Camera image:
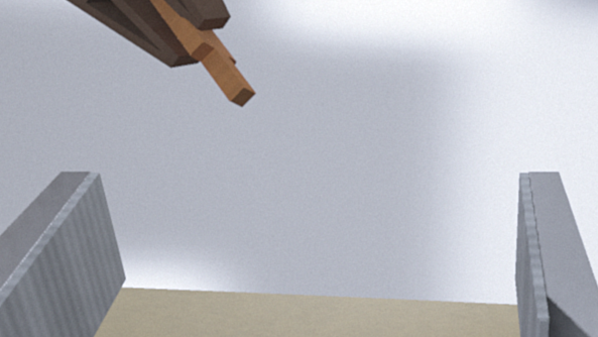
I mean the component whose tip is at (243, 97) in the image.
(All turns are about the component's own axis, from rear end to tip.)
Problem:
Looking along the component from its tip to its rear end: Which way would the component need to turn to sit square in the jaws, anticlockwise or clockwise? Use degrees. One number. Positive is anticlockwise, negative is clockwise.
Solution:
+19
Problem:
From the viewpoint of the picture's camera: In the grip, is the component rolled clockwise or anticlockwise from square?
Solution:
clockwise
